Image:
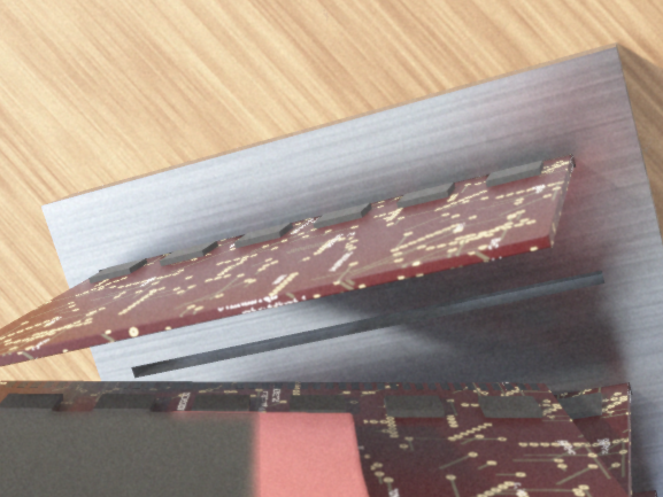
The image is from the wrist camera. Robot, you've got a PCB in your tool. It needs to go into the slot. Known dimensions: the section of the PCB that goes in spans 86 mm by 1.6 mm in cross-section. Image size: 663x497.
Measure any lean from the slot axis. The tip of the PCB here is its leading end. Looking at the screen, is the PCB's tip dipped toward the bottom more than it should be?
Yes
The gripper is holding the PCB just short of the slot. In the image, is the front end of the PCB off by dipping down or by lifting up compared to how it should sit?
down
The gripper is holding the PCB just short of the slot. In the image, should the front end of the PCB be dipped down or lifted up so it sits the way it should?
up
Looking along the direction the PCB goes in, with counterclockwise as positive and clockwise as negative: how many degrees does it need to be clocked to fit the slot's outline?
17°
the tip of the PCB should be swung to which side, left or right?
right
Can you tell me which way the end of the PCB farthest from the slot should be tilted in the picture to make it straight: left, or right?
Left
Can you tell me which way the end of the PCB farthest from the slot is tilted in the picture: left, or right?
Right
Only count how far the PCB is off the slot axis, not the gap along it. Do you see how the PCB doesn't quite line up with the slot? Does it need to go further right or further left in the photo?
It needs to go further right.
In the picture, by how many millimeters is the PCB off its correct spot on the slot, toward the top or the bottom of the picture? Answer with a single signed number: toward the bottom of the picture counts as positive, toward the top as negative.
+4 mm
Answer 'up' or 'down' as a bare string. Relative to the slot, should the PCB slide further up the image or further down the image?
up
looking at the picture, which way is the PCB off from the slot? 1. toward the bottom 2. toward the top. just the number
1
